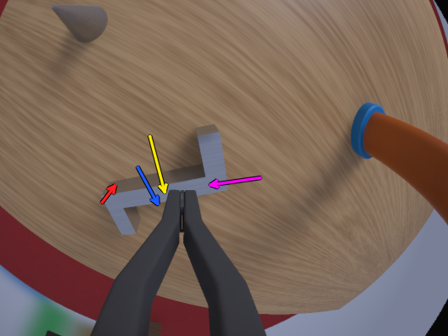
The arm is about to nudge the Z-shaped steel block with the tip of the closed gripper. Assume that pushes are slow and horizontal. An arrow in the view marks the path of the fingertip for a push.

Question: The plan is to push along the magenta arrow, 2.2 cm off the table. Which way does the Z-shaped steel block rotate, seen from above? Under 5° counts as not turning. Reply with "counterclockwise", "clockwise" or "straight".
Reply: straight
